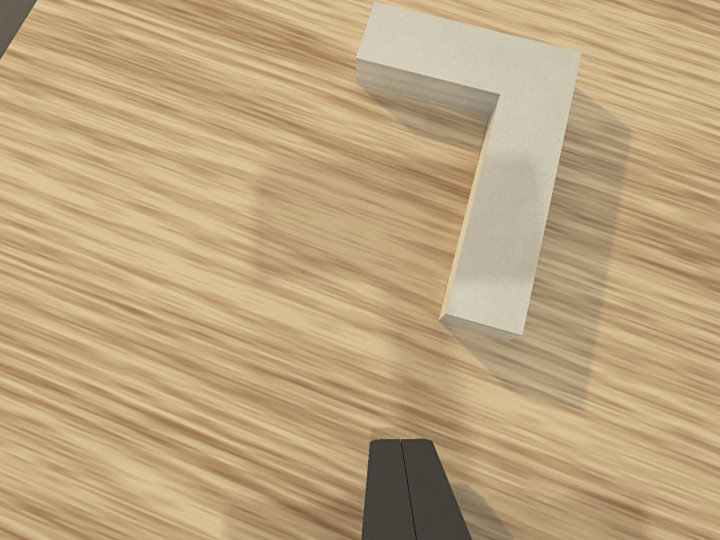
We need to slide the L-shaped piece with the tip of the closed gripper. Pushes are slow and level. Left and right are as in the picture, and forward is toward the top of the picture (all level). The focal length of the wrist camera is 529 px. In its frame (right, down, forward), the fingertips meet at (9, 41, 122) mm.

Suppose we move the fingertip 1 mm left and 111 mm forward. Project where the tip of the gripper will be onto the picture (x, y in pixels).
(388, 30)

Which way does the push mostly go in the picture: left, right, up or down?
up

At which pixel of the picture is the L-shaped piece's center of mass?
(484, 141)

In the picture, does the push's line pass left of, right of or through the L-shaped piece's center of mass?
Left of it

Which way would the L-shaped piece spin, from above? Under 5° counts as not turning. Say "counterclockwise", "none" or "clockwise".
clockwise
